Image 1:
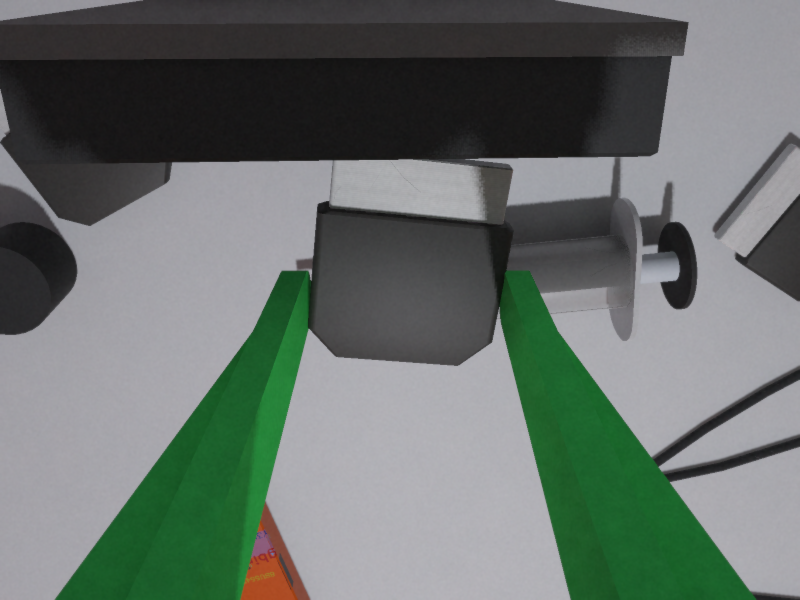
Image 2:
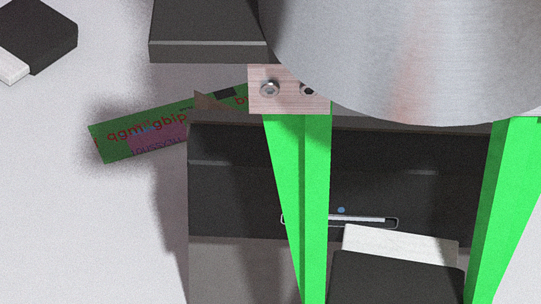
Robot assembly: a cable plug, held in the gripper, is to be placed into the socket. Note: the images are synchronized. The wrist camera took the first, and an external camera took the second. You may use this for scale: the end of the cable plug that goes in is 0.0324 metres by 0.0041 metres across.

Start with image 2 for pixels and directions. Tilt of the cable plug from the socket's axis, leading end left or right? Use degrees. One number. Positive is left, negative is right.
-7

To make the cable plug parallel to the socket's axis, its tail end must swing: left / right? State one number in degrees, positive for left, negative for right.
-7

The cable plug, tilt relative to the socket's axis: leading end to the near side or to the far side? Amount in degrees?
Far side, 1°

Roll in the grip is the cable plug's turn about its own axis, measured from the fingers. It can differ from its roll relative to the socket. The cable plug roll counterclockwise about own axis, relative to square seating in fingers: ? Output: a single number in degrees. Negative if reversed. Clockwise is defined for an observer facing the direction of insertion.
-5

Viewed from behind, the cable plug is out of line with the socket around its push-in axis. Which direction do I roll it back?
Counterclockwise

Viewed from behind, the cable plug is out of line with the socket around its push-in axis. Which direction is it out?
Clockwise

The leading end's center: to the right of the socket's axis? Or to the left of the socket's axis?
Right

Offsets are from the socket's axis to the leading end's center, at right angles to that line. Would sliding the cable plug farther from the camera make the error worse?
Yes
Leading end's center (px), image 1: (424, 156)
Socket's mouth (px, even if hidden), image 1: (325, 131)
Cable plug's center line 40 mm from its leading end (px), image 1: (397, 353)
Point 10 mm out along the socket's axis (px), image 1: (328, 187)
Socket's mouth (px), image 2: (339, 220)
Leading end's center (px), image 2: (401, 236)
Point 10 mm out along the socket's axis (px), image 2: (340, 248)
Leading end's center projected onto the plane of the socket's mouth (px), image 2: (400, 223)
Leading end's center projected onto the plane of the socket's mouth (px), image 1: (424, 130)
